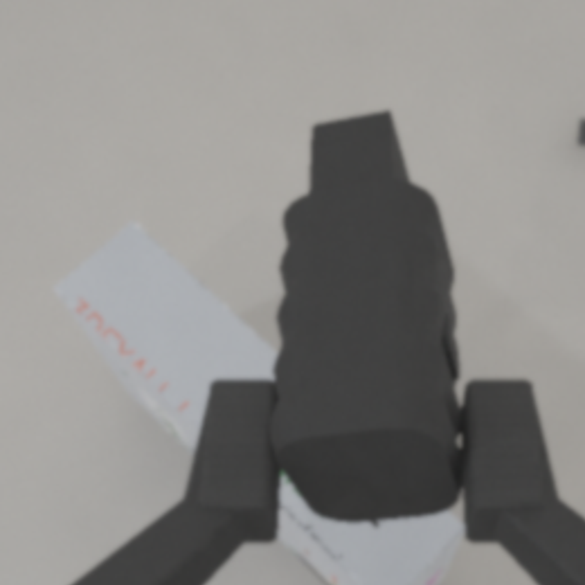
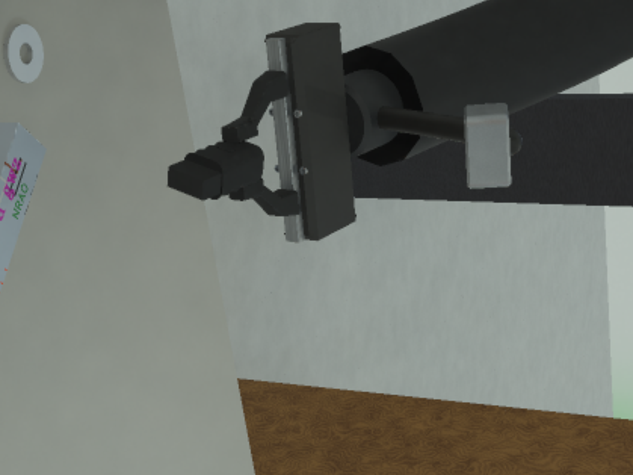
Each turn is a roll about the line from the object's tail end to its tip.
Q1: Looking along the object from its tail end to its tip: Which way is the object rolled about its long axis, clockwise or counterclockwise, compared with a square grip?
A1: counterclockwise
